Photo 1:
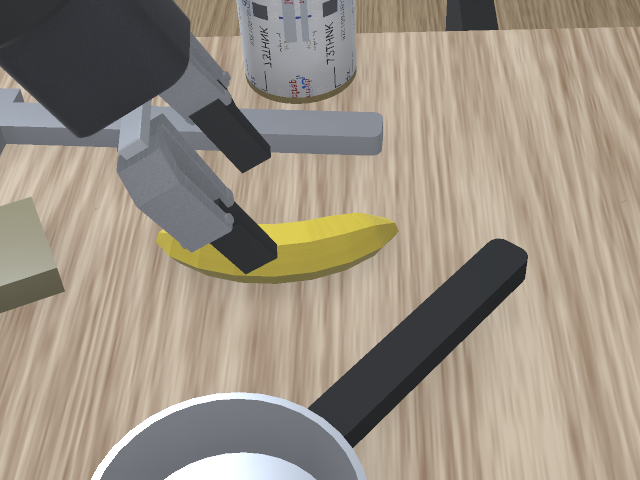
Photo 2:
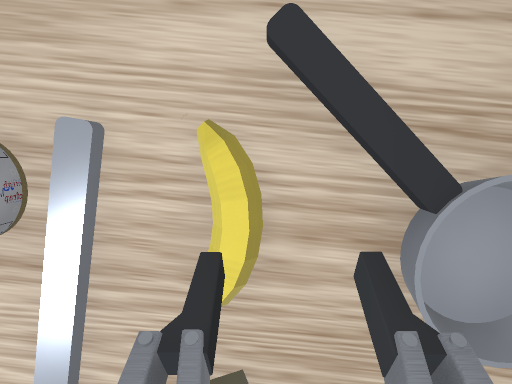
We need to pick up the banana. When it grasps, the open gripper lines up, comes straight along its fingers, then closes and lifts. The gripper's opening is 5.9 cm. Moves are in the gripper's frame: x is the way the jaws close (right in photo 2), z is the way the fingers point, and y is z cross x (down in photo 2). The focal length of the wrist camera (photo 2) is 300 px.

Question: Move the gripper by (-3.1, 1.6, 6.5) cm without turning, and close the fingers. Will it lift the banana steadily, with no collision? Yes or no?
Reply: Yes
